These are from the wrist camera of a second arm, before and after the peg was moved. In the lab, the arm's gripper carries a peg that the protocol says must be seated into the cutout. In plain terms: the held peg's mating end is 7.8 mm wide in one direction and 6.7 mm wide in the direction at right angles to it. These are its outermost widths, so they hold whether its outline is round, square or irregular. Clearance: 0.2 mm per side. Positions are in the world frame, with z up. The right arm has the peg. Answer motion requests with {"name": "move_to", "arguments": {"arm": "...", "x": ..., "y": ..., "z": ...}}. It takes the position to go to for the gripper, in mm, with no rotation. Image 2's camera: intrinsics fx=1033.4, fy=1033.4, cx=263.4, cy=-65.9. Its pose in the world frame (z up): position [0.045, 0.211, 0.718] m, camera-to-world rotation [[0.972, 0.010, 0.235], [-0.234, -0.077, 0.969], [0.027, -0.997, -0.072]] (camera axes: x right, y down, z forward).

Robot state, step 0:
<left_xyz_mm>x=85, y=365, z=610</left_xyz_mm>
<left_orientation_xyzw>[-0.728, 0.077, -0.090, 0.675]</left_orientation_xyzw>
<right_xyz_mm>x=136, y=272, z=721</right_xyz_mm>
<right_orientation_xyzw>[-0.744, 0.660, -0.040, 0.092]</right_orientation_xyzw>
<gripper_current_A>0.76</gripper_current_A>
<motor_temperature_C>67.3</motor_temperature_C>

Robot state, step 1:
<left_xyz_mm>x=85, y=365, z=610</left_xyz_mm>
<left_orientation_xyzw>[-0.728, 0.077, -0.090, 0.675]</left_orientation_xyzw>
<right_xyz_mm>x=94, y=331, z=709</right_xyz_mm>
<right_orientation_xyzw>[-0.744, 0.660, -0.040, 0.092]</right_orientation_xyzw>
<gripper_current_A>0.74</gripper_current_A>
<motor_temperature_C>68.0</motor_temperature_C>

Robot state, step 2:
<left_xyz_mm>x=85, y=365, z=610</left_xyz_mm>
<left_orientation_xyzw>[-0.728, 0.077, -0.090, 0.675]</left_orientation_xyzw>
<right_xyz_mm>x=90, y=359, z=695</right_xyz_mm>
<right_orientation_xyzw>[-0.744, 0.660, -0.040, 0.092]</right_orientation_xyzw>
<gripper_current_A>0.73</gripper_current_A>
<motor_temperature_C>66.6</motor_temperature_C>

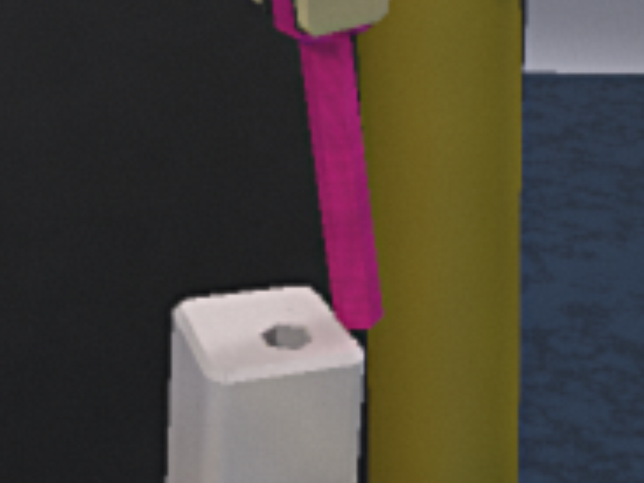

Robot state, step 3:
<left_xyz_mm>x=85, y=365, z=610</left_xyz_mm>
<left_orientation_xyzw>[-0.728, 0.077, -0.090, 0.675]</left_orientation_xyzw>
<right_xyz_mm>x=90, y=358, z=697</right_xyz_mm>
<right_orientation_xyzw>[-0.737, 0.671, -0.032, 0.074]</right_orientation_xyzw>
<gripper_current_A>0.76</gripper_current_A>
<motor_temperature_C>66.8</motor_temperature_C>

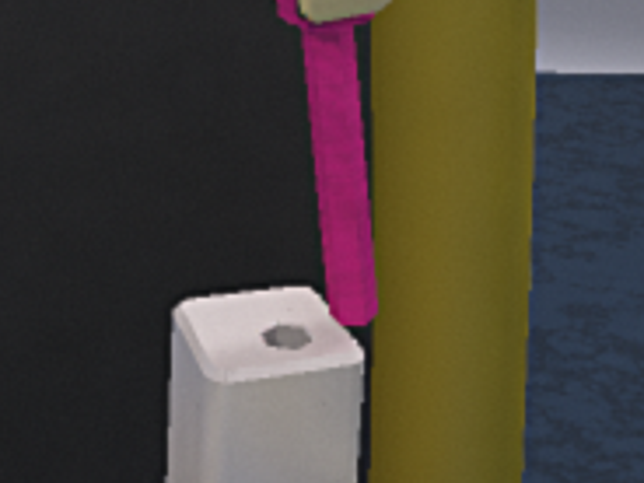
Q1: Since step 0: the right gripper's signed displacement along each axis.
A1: x=-46, y=86, z=-24

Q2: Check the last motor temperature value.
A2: 66.8 C

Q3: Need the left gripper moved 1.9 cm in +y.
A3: {"name": "move_to", "arguments": {"arm": "left", "x": 85, "y": 384, "z": 610}}
